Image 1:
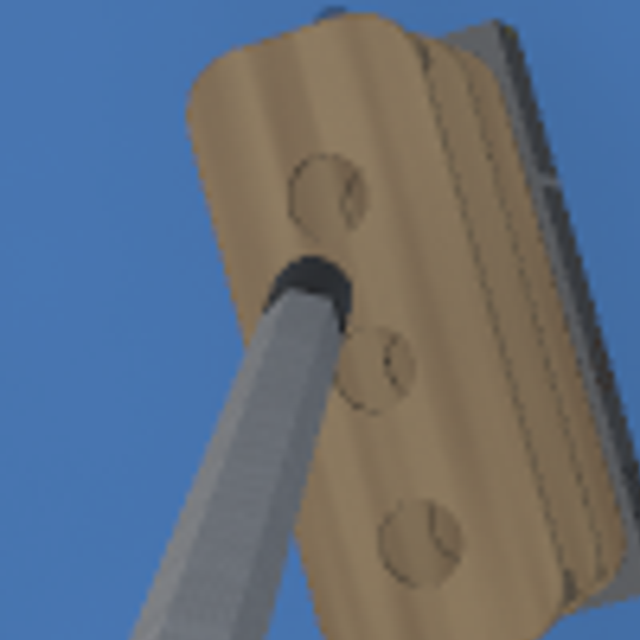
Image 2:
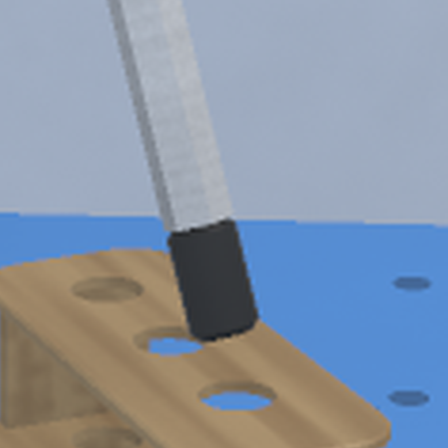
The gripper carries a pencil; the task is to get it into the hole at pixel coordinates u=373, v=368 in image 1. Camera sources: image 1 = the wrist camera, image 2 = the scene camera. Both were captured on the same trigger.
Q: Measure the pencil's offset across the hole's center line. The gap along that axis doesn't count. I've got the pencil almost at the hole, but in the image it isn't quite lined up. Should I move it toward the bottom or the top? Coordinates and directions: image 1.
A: bottom
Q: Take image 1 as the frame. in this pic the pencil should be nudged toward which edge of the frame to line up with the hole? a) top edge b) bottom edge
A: b
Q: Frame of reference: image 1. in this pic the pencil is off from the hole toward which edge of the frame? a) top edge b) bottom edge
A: a
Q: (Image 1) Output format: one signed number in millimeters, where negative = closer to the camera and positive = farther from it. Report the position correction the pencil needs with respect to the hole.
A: -4.7
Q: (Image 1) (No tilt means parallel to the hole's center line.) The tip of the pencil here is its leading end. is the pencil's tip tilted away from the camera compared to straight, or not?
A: yes
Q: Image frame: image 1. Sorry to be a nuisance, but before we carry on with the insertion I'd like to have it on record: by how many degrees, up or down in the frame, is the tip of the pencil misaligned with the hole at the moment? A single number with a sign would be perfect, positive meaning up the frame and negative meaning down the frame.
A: +16°
